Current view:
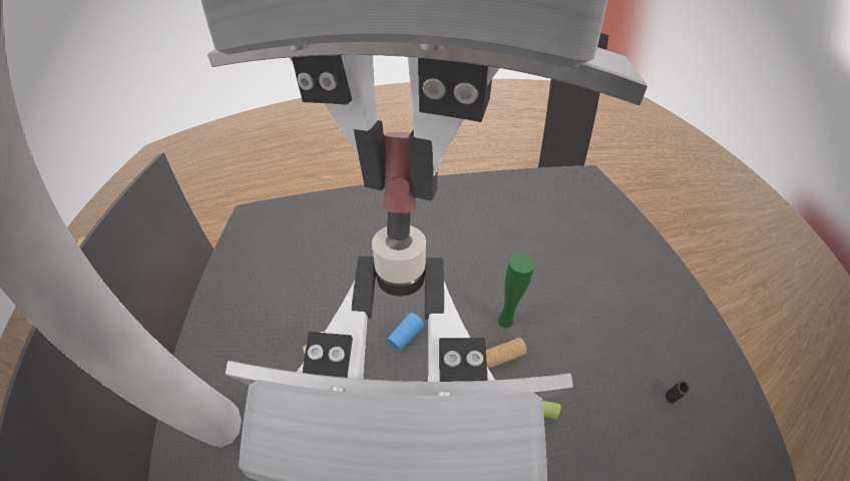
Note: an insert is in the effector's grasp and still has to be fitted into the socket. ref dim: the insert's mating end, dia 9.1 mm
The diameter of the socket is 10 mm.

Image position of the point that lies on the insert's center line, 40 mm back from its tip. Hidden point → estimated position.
[401, 134]
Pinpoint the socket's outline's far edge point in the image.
[398, 232]
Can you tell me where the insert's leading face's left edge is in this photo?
[387, 235]
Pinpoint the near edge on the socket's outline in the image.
[399, 249]
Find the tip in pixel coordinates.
[398, 235]
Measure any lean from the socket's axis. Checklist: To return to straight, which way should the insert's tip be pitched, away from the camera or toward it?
The tip should be pitched 13.7° away from the camera.
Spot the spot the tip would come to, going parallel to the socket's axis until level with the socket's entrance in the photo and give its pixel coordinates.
[398, 238]
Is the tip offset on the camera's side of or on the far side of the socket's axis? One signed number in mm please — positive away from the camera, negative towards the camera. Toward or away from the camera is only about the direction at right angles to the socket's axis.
1.5
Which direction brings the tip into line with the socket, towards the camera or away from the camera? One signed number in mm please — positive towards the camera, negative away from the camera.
1.5
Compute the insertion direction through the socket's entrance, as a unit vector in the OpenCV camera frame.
[-0.02, 0.74, 0.67]
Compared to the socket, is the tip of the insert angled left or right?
Left.
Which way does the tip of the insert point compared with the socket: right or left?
Left
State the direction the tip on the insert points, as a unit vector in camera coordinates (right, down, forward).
[-0.06, 0.88, 0.47]
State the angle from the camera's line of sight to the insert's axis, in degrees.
62.6 deg
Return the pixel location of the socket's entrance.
[398, 240]
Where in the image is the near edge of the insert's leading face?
[398, 240]
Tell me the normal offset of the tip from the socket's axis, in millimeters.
1.5 mm
